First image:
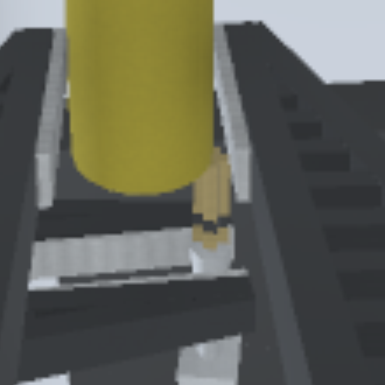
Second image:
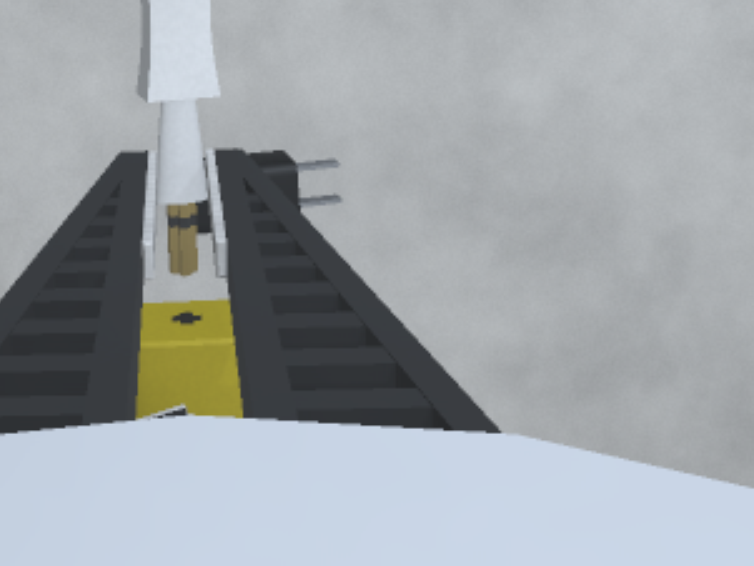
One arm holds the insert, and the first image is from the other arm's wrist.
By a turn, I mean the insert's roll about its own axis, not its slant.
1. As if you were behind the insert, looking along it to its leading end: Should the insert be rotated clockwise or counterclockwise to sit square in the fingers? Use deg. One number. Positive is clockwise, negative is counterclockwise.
14.5

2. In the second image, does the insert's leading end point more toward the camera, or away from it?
Away

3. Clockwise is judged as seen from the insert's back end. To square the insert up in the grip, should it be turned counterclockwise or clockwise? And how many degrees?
Clockwise, 14.5°

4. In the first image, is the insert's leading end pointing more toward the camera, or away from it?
Toward
